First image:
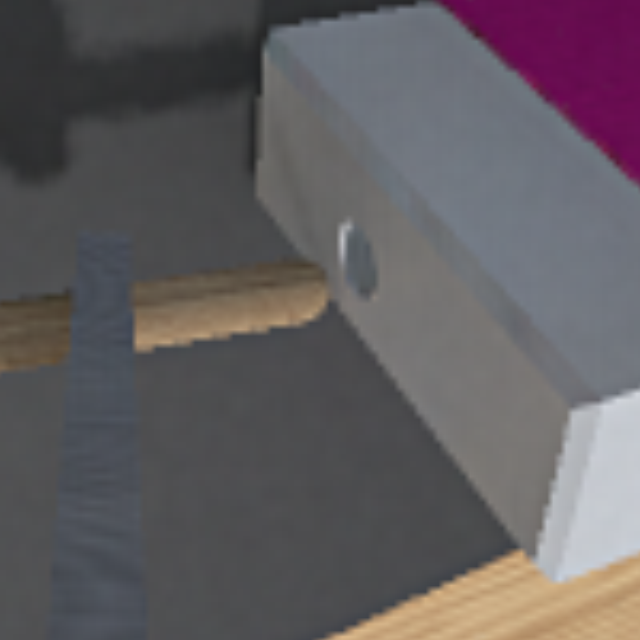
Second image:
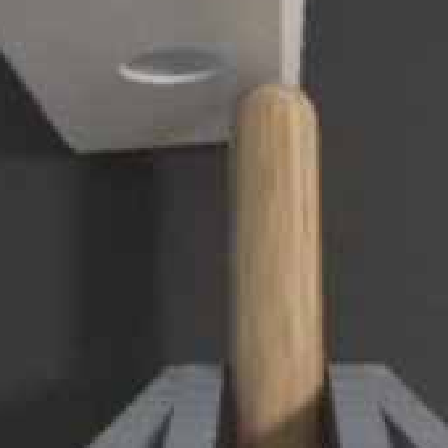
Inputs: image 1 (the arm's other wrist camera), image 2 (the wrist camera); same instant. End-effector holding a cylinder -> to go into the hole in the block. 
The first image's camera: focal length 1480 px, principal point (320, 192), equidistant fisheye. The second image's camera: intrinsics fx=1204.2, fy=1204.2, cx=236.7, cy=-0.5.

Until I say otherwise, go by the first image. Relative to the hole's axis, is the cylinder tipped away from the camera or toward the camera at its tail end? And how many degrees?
Toward, 1 degree

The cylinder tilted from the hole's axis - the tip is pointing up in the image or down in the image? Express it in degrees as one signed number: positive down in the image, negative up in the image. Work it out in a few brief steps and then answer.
Tip at (326, 285)
30 mm back along its center line: (86, 323)
If it were straight, that would be at (89, 343)
The difference has a component of 19.7 px up in the image
At about 8.8 px/mm, that's 19.7 / 8.8 = 2.2 mm
Its tail end leans asin(2.2 / 30) = 4° that way, so its tip points down in the image
So: 4

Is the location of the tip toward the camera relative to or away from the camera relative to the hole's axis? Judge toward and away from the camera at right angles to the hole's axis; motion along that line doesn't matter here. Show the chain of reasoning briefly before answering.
The first image: tip at (326, 285), hole at (357, 261)
The second image: tip at (272, 82), hole at (174, 66)
Let g be the gap along the axis, d the offset away from the first image's camera, and s the offset downward in the first image
s ≈ 1.8 mm
In the first image it looks 4.4 mm out along the axis: 0.92 g + 0.4 d = 4.4
In the second image it looks 8.7 mm across the axis (right is positive): 0.71 d + 0.7 s = 8.7
Solving: g = 0.2 mm, d = 10.5 mm
So: Away
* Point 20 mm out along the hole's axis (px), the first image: (194, 301)
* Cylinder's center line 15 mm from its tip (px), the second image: (274, 252)
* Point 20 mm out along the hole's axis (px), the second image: (188, 307)
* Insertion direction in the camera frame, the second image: [-0.07, -0.94, 0.35]
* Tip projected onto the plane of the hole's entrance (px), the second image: (272, 80)
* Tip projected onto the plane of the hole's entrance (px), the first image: (327, 285)

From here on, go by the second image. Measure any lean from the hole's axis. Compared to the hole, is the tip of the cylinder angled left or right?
Right.
